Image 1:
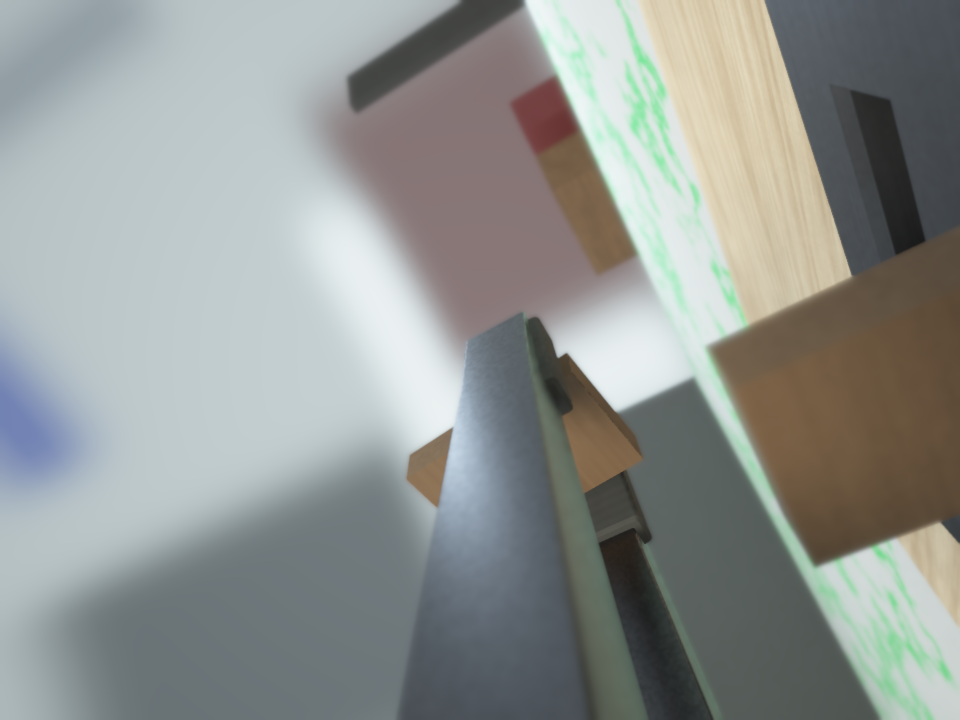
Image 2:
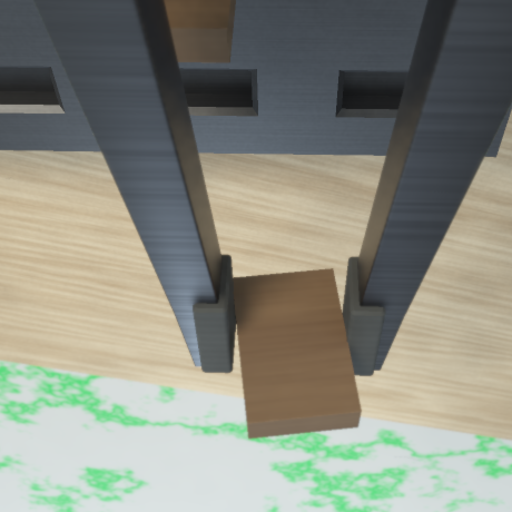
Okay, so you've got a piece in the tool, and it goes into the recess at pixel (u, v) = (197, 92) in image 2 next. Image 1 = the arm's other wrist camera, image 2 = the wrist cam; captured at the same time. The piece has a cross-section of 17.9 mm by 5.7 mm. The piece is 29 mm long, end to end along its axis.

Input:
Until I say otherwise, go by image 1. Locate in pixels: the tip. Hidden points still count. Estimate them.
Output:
[606, 405]

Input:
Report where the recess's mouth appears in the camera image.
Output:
[886, 200]

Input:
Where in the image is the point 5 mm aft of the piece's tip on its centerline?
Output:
[575, 424]

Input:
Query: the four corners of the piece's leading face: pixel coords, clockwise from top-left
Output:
[567, 351], [635, 435], [644, 459], [572, 372]

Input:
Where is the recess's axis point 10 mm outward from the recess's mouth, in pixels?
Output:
[786, 249]

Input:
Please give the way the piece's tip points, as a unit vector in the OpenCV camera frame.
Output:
[0.79, -0.54, -0.30]

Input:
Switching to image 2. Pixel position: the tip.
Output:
[282, 282]

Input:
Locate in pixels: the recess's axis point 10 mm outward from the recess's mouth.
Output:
[192, 128]

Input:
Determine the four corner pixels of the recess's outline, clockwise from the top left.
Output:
[139, 72], [250, 74], [252, 111], [146, 110]

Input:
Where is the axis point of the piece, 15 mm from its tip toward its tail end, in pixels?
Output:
[293, 353]

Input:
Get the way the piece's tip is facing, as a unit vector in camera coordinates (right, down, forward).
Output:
[-0.12, -0.83, 0.54]

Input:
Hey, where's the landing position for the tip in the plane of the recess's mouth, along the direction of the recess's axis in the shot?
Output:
[286, 147]

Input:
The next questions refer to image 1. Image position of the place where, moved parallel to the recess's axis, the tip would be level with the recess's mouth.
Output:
[861, 287]

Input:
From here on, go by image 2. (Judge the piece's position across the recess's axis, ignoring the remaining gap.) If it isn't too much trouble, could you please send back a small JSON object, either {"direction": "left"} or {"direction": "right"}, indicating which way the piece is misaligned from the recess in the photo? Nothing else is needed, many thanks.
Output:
{"direction": "right"}

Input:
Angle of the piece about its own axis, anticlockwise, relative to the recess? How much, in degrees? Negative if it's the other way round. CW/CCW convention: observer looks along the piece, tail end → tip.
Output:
0

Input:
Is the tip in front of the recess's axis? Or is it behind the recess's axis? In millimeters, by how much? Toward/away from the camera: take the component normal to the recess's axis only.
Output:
Behind, 11.2 mm

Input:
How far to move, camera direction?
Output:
11.2 mm toward the camera.

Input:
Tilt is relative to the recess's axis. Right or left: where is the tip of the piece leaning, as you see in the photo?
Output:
left

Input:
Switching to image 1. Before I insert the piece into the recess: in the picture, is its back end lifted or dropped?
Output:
Dropped

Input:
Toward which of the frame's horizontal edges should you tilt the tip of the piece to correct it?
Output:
Toward the bottom edge
